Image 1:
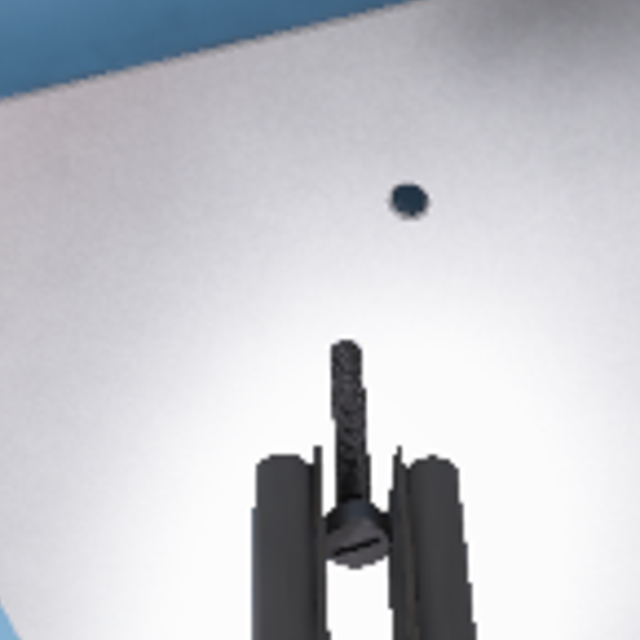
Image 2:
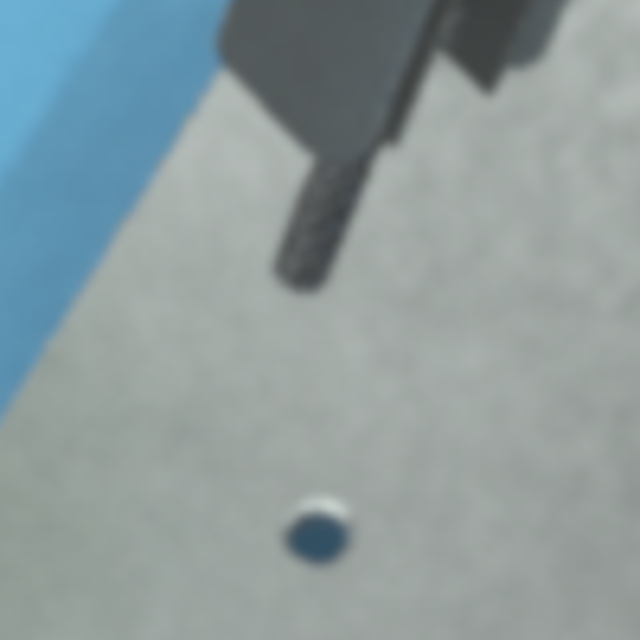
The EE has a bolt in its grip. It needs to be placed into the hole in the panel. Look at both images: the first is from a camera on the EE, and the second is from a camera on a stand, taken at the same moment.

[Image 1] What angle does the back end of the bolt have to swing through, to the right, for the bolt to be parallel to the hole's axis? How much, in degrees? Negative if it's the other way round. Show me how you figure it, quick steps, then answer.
Tip at (345, 351)
20 mm back along its center line: (355, 520)
If it were straight, that would be at (291, 496)
The difference has a component of 68.1 px to the right
At about 12.8 px/mm, that's 68.1 / 12.8 = 5.3 mm
Its back end leans asin(5.3 / 20) = 15° that way, so its tip points to the left
=> -15
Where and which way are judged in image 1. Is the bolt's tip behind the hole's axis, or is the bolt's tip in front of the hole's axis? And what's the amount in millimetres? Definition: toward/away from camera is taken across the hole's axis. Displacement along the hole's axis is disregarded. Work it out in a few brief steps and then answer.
Image 1: tip at (345, 351), hole at (408, 202)
Image 2: tip at (299, 272), hole at (318, 532)
Let g be the gap along the axis, d the offset away from image 1's camera, and s the offset to the right in image 1
s ≈ -0.6 mm
In image 1 it looks 13.5 mm out along the axis: 0.53 g + 0.85 d = 13.5
In image 2 it looks 13.0 mm out along the axis: 0.51 g - 0.77 d + 0.39 s = 13.0
Solving: g = 25.7 mm, d = -0.2 mm
=> In front, 0.2 mm
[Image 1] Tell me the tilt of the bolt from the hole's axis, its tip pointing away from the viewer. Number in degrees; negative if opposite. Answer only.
-2
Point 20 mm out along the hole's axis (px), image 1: (366, 317)
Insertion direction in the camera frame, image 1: [0.25, -0.66, 0.71]
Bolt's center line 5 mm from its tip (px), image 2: (324, 211)
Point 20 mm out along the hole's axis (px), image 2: (313, 332)
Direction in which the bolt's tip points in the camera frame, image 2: [-0.26, 0.62, 0.74]
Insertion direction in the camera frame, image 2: [-0.01, 0.56, 0.83]
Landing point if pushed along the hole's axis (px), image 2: (306, 535)
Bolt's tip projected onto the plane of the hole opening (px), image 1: (402, 198)
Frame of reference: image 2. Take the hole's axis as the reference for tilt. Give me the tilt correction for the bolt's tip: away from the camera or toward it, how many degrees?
Away from the camera, 5°
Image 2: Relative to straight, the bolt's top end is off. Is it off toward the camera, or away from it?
away
